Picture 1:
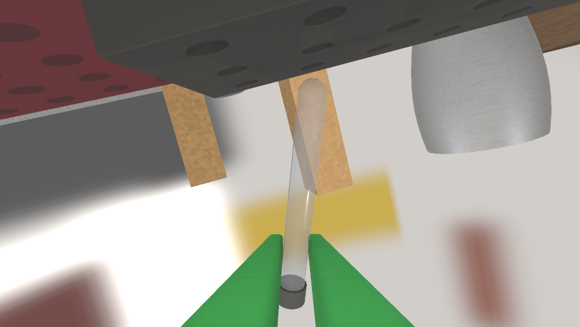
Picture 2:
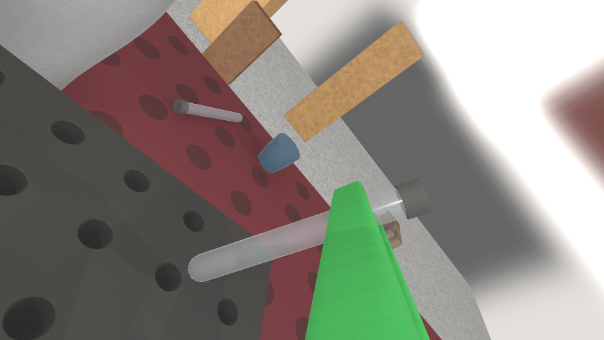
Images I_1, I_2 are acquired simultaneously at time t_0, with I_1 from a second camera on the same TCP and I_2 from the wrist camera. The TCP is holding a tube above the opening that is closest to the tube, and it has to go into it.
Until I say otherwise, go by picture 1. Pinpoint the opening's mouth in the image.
(316, 49)

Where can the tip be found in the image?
(313, 78)

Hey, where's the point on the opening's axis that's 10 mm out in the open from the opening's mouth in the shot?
(323, 77)

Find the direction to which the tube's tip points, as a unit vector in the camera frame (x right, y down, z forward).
[0.09, -0.97, -0.23]

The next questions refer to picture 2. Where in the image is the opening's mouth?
(169, 276)

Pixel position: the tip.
(190, 271)

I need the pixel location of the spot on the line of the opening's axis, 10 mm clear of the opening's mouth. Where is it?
(184, 266)

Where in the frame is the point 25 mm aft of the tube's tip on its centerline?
(250, 251)

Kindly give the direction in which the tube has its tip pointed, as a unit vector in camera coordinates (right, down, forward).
[-0.93, 0.34, 0.15]

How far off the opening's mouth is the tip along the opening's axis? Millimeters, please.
9.4 mm

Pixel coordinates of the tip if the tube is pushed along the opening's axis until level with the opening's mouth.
(176, 280)

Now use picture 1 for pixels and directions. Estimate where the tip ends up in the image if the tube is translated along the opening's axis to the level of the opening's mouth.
(307, 51)

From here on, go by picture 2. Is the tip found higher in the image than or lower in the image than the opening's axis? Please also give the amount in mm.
2.9 mm lower

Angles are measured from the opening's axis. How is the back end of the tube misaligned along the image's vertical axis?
Tilted down

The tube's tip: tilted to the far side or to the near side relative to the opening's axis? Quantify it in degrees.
16 degrees to the near side

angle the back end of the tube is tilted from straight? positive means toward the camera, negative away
-16°

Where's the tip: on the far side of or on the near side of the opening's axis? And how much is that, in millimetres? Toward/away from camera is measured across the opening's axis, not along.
1.6 mm to the far side

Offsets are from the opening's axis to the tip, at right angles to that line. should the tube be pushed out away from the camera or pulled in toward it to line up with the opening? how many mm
pulled in toward the camera, 1.6 mm

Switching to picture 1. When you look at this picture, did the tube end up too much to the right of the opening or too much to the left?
left

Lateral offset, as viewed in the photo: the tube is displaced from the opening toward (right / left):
Left
